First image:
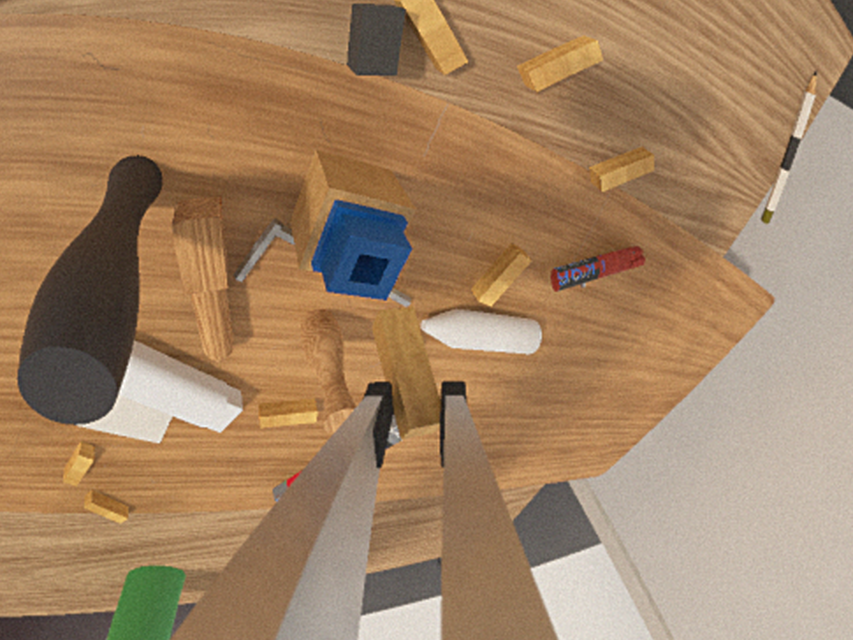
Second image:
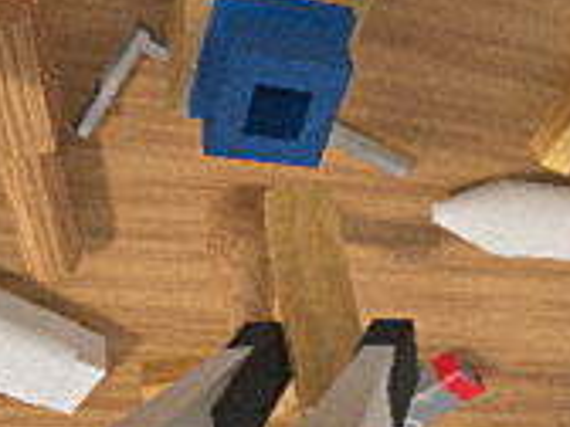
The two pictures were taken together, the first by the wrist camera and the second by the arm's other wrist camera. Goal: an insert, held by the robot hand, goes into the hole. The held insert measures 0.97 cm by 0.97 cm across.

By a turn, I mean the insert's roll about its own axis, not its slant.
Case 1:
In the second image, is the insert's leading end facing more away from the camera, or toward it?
Away
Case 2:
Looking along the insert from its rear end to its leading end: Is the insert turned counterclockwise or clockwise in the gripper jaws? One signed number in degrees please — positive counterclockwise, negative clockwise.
-21
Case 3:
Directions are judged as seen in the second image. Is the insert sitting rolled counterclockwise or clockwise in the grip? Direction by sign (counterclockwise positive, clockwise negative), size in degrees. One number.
-21
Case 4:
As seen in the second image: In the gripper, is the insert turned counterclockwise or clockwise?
Clockwise
